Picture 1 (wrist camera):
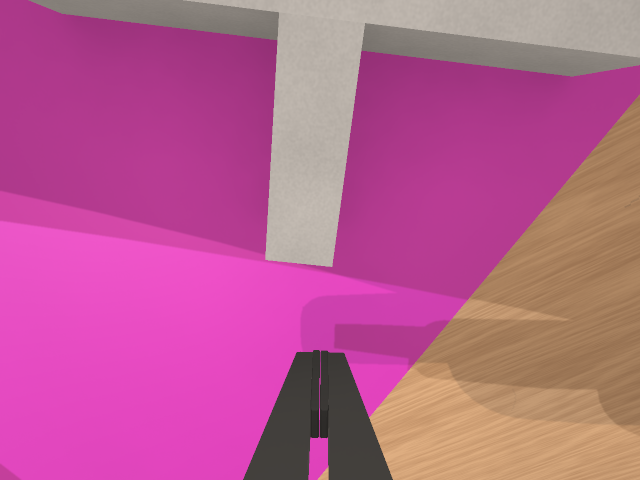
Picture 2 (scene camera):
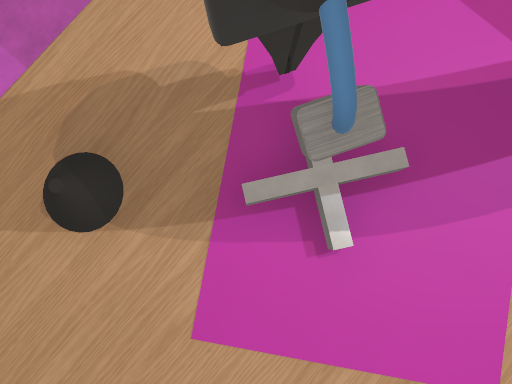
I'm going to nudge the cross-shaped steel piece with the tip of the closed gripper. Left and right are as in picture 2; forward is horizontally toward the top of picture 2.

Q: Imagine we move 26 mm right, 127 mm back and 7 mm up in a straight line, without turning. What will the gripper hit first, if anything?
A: The cross-shaped steel piece
